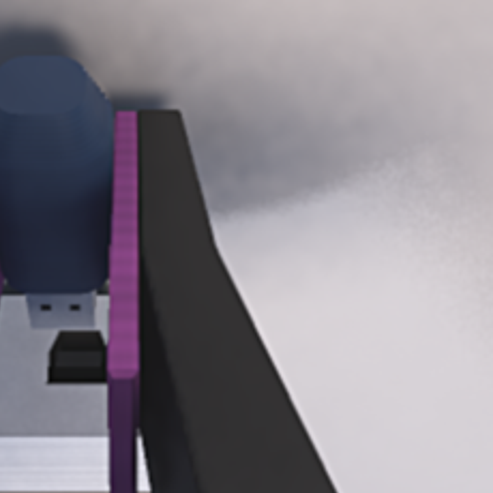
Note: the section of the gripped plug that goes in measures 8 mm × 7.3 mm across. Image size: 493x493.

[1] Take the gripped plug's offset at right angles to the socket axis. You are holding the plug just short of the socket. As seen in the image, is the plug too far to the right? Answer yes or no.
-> No
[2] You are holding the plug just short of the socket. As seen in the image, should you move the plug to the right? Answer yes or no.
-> Yes
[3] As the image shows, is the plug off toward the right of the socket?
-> No
